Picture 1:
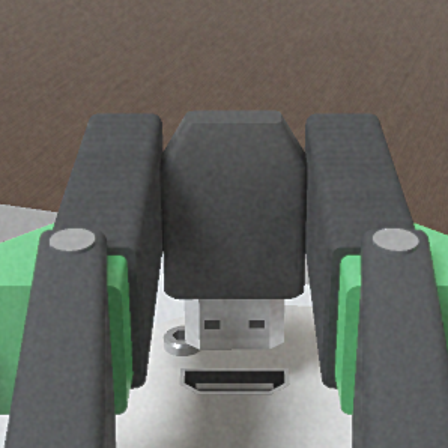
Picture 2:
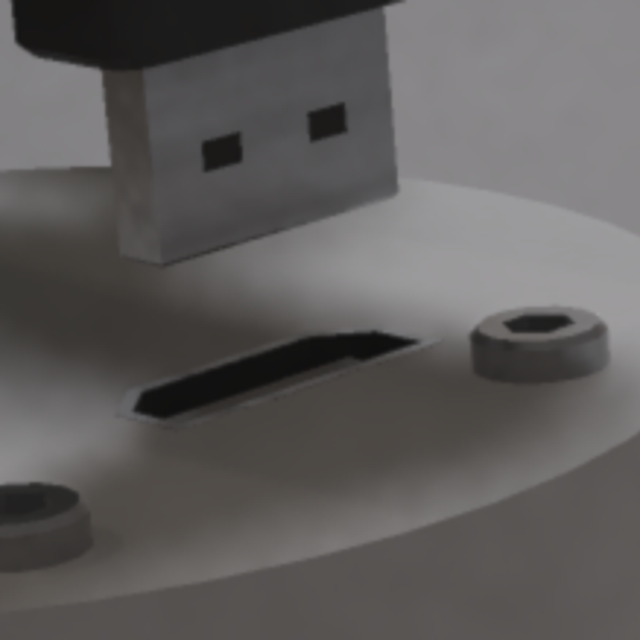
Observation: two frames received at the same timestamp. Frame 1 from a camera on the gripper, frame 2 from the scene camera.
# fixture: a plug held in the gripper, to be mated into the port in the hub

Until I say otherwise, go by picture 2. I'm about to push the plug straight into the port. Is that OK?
Yes. It's lined up and straight, so guide it straight in.
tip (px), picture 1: (234, 342)
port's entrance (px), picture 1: (234, 381)
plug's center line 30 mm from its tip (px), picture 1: (233, 146)
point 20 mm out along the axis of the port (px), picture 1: (234, 258)
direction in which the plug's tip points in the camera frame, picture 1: [0.01, 0.93, 0.37]
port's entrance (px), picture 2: (265, 373)
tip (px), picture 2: (248, 225)
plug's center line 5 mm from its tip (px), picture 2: (238, 114)
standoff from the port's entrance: 6.7 mm
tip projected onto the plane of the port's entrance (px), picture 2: (262, 372)
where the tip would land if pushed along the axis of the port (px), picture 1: (234, 381)
